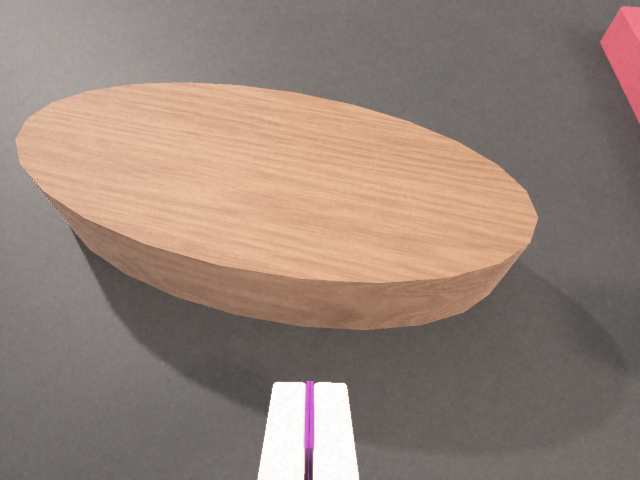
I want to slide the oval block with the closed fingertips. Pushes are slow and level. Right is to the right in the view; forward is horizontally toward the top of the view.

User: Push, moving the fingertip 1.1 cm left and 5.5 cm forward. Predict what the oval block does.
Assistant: It slides along with almost no turn.

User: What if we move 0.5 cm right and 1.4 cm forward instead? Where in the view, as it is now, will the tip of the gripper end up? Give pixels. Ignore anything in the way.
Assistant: [324, 359]
